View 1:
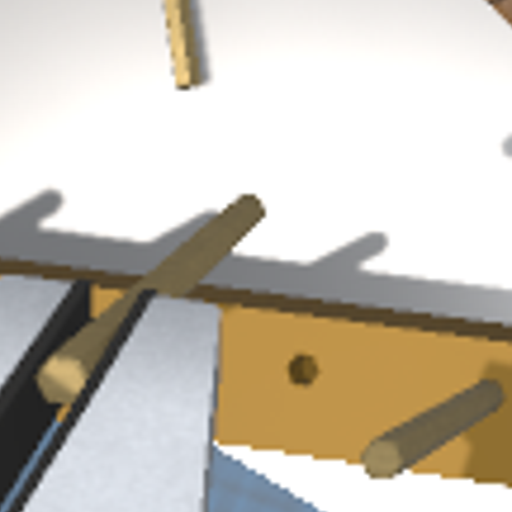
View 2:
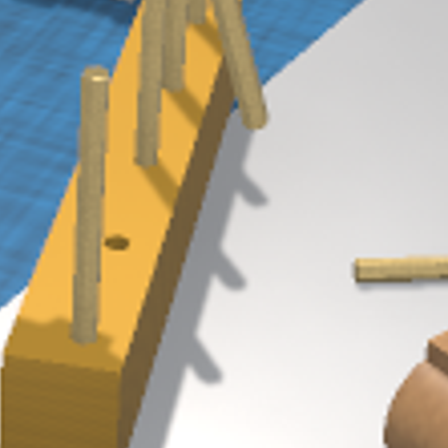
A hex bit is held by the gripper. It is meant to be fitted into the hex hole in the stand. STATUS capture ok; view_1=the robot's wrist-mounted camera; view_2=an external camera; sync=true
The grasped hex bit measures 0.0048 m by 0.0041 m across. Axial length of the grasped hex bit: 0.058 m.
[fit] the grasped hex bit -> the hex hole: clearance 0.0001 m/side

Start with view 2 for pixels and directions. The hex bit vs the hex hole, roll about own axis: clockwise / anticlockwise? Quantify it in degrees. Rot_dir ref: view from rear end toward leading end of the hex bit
Unclear from this view: probably between 21° clockwise and 15° anticlockwise. I'd look again from closer, or from another side.
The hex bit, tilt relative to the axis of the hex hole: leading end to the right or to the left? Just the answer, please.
Right
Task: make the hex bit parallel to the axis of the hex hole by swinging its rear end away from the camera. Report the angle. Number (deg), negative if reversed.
7
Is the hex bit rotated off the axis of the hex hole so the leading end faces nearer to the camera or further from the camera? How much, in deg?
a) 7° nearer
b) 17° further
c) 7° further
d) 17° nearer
c
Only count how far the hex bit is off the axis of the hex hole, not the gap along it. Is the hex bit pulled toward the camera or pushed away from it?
pulled
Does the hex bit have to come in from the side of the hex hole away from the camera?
No
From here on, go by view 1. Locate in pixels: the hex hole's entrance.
[302, 370]
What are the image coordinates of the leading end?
[249, 209]
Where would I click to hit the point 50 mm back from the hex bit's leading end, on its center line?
[99, 347]
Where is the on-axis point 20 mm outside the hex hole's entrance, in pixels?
[248, 386]
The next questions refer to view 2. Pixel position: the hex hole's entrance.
[117, 242]
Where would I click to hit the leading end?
[256, 123]
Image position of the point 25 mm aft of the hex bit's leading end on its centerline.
[227, 9]
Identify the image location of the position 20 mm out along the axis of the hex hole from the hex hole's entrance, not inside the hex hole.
[121, 149]
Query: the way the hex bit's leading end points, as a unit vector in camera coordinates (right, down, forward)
[0.22, 0.83, 0.51]
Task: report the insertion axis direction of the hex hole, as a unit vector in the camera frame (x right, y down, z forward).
[-0.05, 0.90, 0.42]
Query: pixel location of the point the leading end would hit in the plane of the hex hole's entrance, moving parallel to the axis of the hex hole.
[245, 262]
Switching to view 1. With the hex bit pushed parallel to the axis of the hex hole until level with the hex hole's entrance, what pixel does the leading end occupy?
[327, 211]
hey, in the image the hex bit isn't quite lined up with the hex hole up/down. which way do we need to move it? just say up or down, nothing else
down
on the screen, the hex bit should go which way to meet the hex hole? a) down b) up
a
